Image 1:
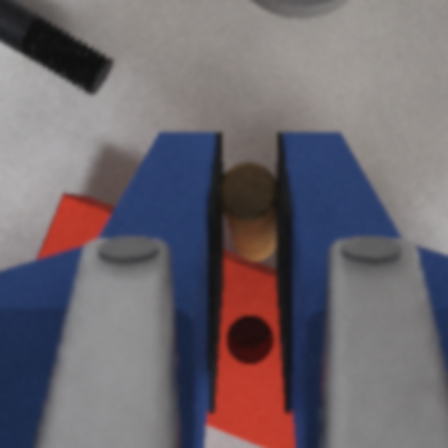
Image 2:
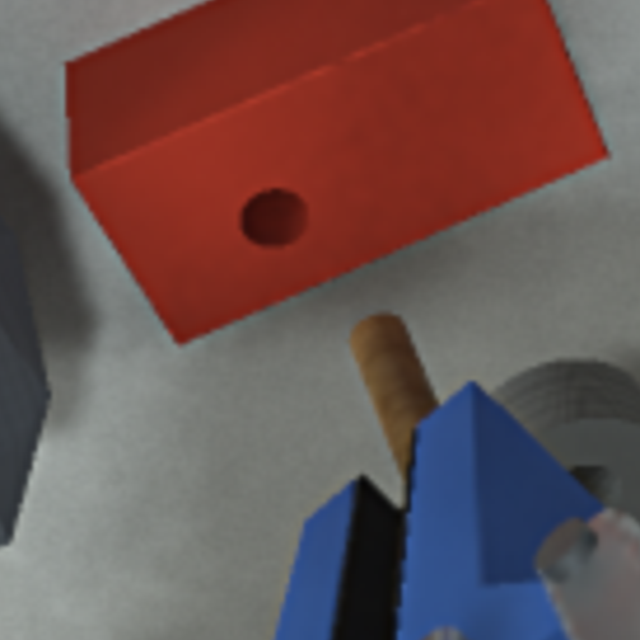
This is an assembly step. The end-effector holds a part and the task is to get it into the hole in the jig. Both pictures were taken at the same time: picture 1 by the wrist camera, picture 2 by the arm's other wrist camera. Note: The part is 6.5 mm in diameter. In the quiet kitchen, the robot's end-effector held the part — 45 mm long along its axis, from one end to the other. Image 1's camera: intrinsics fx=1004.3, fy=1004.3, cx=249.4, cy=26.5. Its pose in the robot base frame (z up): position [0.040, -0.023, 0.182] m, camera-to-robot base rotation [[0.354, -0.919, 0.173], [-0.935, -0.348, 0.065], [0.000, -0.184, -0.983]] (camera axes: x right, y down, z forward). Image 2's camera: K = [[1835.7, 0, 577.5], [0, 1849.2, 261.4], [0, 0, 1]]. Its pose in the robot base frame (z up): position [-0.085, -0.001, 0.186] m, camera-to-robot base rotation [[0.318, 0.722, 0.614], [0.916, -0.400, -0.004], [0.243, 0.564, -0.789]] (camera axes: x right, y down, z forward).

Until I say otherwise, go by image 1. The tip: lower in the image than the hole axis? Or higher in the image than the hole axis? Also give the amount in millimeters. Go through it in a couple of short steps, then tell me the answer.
Tip at [255, 239], hole at [249, 339]
Gap along the axis ≈ 6.3 mm
Pushed straight in, it lands at [255, 238]
Its miss has a component of 101.2 px up in the image
Scale that way ≈ 6.61 px/mm
Offset = 101.2 / 6.61 = 15.3 mm
So: higher, 15.3 mm
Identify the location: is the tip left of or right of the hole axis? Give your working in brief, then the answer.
Tip at [255, 239], hole at [249, 339]
Gap along the axis ≈ 6.3 mm
Pushed straight in, it lands at [255, 238]
Its miss has a component of 5.3 px right
Scale that way ≈ 6.41 px/mm
Offset = 5.3 / 6.41 = 0.8 mm
So: right
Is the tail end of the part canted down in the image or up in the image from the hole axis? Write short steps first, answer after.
Tip at [255, 239]
30 mm back along its center line: [250, 209]
If it were straight, that would be at [256, 245]
The difference has a component of 35.4 px up in the image
At about 8.34 px/mm, that's 35.4 / 8.34 = 4.2 mm
Its tail end leans asin(4.2 / 30) = 8° that way, so its tip points down in the image
So: up
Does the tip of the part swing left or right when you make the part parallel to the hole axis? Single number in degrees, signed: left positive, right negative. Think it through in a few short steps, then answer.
Tip at [255, 239]
30 mm back along its center line: [250, 209]
If it were straight, that would be at [256, 245]
The difference has a component of 5.8 px left
At about 8.18 px/mm, that's 5.8 / 8.18 = 0.7 mm
Its tail end leans asin(0.7 / 30) = 1° that way, so its tip points right
So: 1
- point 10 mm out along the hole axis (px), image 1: [249, 348]
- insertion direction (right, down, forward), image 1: [0.00, 0.18, 0.98]
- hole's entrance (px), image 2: [274, 218]
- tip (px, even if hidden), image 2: [376, 333]
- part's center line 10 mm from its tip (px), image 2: [402, 395]
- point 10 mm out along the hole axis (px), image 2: [285, 272]
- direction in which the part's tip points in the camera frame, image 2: [-0.35, -0.62, 0.71]
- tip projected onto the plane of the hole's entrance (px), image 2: [367, 299]
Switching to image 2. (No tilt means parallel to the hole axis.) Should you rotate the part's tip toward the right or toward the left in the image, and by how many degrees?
Toward the right, 6°
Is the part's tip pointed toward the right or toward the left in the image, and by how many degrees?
Toward the left, 6°
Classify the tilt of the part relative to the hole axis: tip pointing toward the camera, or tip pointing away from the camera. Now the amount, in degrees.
toward, 6°
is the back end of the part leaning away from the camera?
yes
